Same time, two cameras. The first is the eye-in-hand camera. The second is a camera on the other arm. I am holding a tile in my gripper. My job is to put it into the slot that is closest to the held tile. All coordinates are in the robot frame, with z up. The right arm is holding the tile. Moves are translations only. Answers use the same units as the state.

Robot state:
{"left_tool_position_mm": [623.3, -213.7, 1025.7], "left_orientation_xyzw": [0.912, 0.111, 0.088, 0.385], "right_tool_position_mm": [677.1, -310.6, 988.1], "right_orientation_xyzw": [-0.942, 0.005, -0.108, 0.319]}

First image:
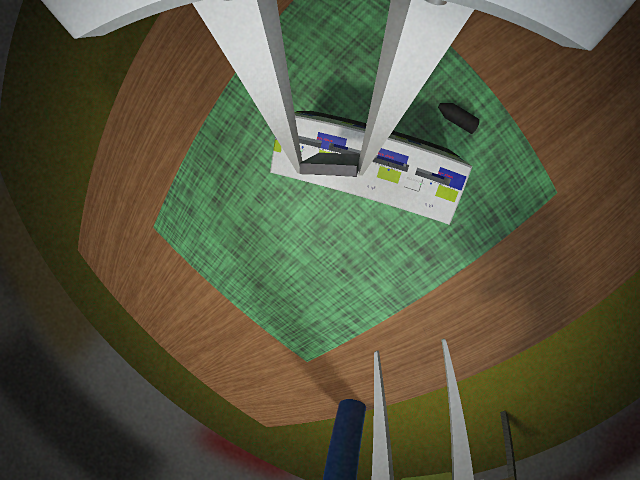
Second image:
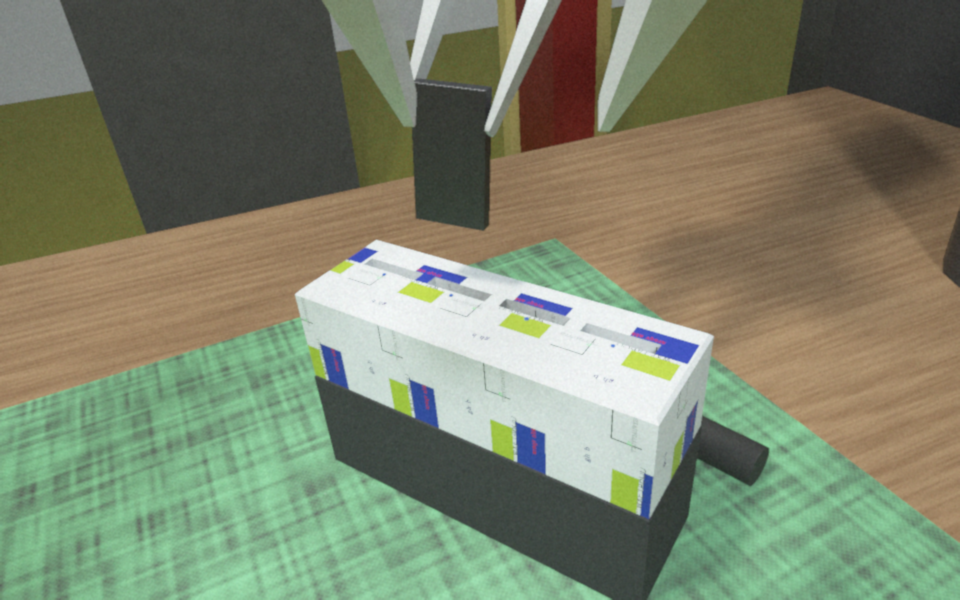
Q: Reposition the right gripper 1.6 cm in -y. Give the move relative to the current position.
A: [0.0, -16.0, 0.0]
